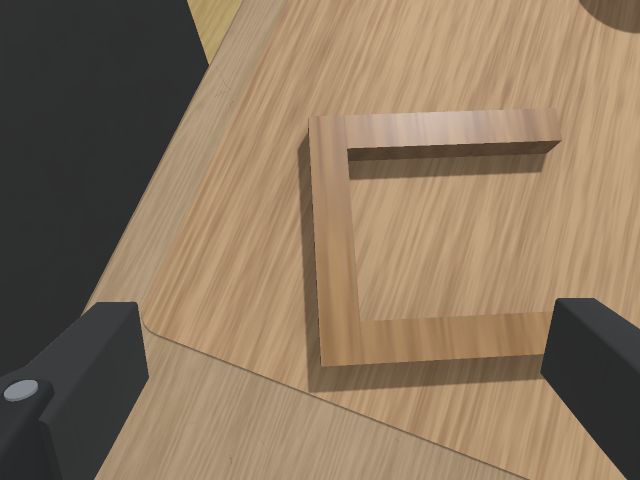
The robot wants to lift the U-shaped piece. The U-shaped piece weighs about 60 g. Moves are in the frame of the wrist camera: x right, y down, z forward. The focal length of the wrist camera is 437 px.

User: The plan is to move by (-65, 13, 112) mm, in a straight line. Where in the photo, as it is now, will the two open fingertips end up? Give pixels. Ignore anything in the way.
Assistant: (105, 315) and (306, 314)

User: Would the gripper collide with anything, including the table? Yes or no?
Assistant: Yes
